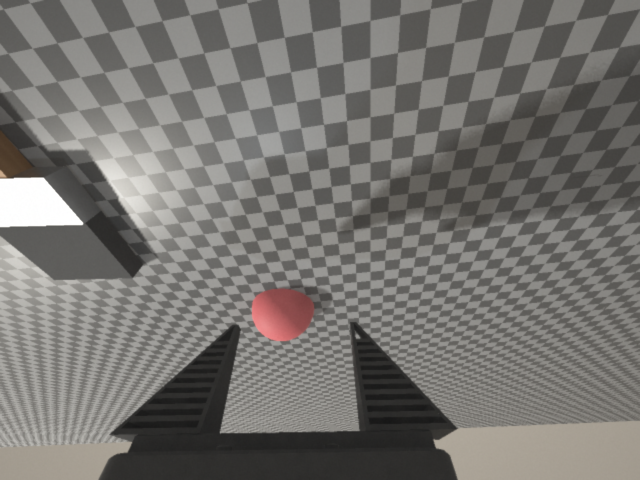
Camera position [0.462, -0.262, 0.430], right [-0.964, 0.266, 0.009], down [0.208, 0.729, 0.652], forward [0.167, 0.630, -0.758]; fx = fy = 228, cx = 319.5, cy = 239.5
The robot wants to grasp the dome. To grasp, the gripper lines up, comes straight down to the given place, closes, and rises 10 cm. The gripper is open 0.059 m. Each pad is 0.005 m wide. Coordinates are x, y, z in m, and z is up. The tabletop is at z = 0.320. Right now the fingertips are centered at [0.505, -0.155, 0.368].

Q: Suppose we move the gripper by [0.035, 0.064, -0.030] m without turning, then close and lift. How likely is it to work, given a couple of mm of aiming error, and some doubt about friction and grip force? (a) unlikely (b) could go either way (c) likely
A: a

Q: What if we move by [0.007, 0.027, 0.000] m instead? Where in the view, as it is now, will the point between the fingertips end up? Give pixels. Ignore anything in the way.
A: [297, 349]

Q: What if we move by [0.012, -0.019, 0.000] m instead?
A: [258, 309]

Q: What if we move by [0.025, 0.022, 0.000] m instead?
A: [268, 348]

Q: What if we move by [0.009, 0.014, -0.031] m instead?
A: [293, 295]
